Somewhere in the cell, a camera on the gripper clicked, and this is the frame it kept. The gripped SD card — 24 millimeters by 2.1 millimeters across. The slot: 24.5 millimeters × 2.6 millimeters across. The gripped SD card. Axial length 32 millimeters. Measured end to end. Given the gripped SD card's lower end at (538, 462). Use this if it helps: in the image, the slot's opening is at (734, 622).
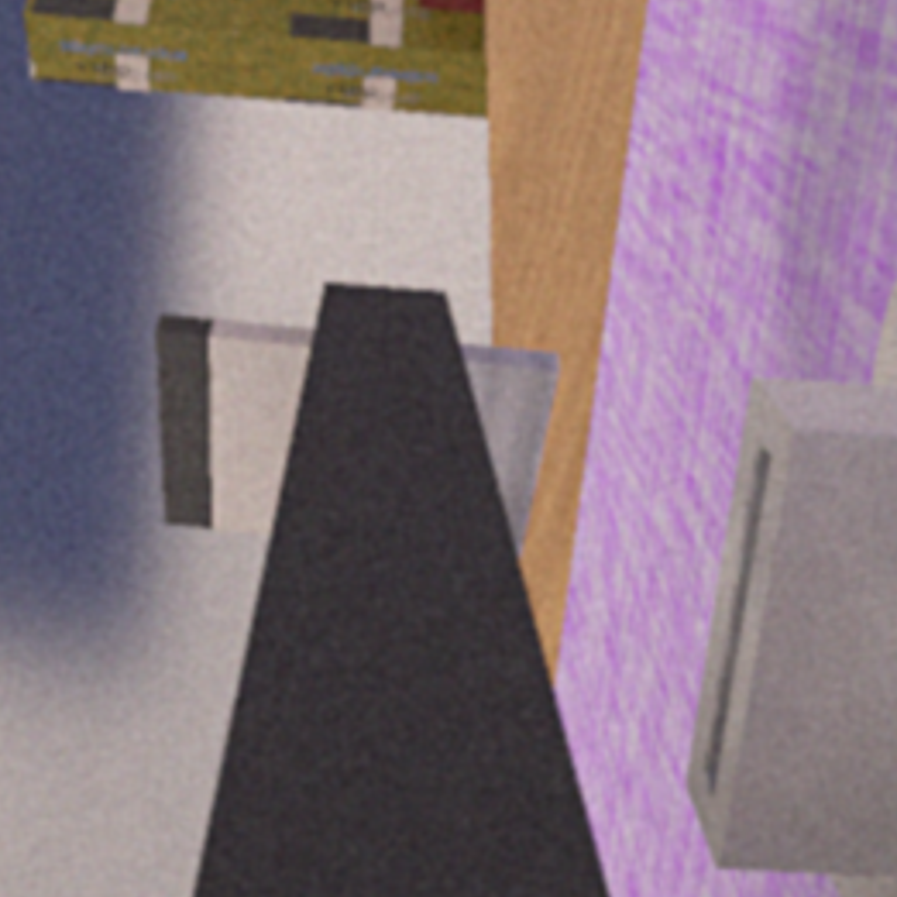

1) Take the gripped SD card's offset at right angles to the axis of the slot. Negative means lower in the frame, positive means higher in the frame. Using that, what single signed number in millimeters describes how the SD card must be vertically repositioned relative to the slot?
-11 mm
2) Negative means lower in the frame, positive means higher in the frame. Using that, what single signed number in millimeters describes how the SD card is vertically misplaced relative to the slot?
+11 mm
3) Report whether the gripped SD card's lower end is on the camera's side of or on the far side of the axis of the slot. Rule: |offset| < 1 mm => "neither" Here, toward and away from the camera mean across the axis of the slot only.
Far side
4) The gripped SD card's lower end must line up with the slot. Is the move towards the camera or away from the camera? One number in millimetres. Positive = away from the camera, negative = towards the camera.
-26
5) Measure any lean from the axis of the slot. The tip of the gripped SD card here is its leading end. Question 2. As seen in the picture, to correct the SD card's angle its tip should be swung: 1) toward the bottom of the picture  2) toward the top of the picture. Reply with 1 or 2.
2
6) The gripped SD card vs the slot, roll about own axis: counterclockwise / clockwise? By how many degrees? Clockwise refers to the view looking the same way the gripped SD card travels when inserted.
26° clockwise
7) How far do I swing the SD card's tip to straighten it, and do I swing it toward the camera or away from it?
3°, away from the camera
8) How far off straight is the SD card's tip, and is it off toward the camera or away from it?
3°, toward the camera
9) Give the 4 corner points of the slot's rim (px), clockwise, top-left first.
(758, 442), (769, 458), (712, 795), (703, 771)
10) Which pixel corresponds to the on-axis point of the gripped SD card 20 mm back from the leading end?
(303, 438)
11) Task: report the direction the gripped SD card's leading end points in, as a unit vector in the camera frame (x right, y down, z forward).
[1.00, 0.10, 0.01]
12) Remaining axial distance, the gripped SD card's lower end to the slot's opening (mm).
9 mm
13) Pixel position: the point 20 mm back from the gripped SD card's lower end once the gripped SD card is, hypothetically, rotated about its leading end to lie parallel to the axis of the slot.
(302, 446)
